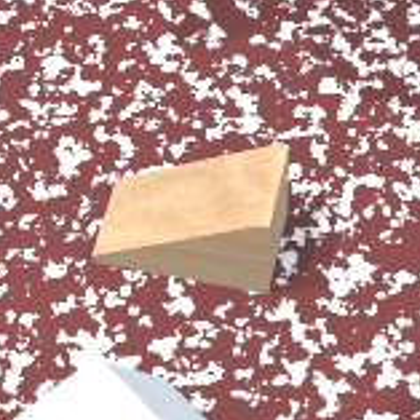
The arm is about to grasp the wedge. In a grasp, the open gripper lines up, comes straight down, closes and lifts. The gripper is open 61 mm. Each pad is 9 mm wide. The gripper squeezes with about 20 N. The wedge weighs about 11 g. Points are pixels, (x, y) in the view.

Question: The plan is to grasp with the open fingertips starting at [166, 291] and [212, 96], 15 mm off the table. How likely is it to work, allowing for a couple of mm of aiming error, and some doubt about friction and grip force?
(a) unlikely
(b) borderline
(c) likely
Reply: b
